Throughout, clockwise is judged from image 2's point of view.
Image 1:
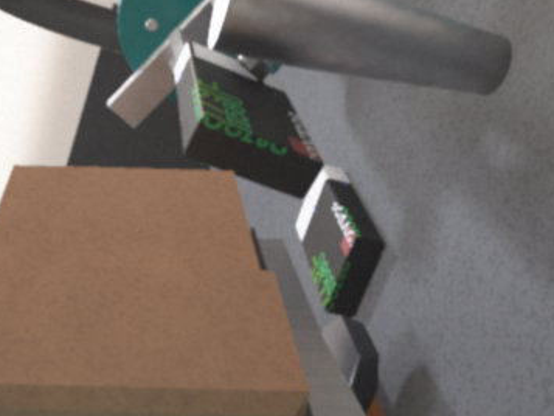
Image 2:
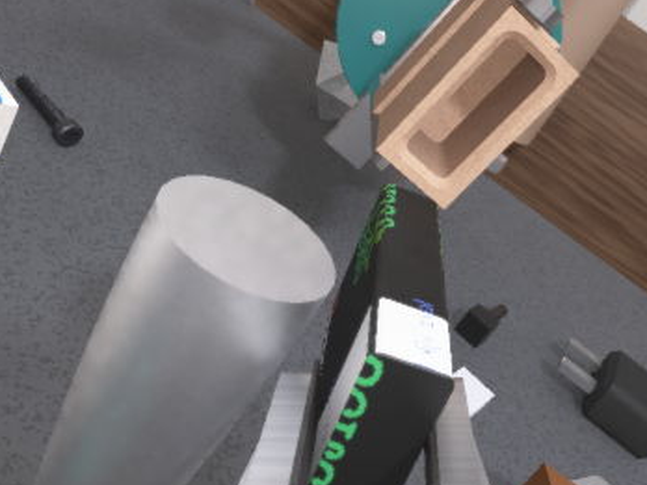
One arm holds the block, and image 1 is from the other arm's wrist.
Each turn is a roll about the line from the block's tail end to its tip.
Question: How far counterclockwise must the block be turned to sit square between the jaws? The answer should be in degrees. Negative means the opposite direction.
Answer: 20
